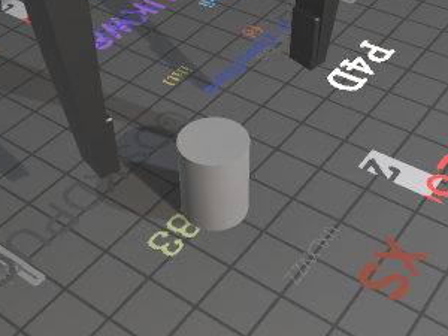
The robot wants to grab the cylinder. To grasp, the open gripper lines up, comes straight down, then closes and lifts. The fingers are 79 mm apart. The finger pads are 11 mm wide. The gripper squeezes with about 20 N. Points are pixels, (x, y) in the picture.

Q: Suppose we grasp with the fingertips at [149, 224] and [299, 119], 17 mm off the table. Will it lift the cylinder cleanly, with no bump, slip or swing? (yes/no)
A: yes
